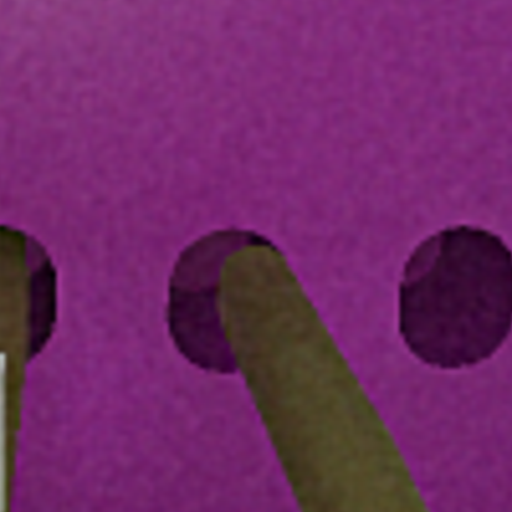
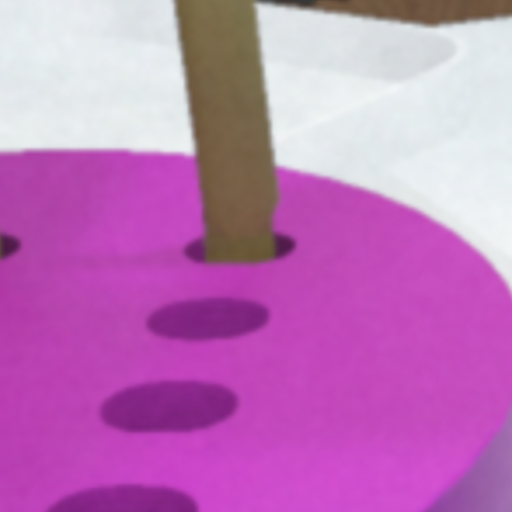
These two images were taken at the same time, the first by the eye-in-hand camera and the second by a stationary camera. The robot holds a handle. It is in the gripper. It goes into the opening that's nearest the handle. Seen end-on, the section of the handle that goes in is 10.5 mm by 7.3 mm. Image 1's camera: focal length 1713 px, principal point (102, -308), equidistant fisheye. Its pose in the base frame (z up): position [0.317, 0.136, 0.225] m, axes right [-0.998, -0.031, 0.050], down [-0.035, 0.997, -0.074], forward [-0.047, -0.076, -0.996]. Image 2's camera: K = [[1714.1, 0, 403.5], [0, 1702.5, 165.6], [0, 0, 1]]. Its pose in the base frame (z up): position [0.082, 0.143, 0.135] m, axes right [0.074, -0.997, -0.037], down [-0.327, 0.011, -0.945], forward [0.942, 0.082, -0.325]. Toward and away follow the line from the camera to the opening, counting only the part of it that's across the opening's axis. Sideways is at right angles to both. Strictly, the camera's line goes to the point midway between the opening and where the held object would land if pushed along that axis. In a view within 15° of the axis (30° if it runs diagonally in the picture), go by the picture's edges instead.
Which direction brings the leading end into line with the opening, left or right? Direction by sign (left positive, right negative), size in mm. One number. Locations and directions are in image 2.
6

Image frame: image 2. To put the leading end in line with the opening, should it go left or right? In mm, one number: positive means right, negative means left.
-6

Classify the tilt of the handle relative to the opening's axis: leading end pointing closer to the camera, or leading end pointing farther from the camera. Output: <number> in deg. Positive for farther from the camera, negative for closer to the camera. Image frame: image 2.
1

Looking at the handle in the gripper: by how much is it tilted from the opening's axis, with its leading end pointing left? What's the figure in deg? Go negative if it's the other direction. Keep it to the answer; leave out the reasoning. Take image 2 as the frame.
-3

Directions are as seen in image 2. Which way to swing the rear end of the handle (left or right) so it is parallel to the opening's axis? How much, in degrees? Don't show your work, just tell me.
3° right
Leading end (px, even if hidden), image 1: (248, 282)
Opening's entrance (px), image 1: (230, 302)
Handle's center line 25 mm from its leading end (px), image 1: (291, 367)
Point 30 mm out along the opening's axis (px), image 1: (269, 388)
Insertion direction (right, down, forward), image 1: [-0.05, 0.07, 1.00]
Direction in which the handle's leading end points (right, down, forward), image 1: [-0.07, 0.02, 1.00]
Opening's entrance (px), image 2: (208, 318)
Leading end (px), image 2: (244, 229)
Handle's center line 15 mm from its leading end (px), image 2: (230, 123)
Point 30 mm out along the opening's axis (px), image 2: (191, 108)
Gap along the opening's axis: 13 mm
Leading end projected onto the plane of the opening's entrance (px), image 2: (251, 318)
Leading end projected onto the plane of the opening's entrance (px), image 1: (232, 251)
